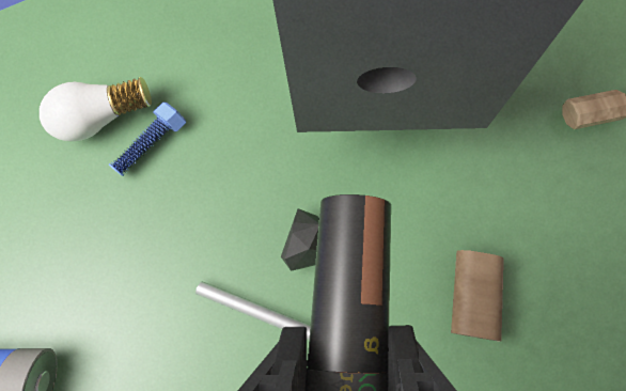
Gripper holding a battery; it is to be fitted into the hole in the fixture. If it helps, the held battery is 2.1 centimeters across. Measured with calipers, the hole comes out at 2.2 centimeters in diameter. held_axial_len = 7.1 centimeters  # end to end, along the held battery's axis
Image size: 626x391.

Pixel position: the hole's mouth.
(386, 80)

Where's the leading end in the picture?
(356, 202)

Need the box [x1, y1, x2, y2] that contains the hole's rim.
[356, 67, 416, 93]

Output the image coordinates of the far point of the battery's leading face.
(357, 210)

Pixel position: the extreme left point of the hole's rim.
(356, 82)

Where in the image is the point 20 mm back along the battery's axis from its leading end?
(352, 274)

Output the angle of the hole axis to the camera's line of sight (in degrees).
64

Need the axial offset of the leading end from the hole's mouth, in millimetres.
47.7

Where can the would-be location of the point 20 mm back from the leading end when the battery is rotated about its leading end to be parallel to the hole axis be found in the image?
(358, 274)

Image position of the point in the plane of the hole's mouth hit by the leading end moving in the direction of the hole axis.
(351, 61)

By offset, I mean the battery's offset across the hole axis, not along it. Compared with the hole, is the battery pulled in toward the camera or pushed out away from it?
Pulled in

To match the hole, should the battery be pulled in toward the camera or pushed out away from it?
Pushed out
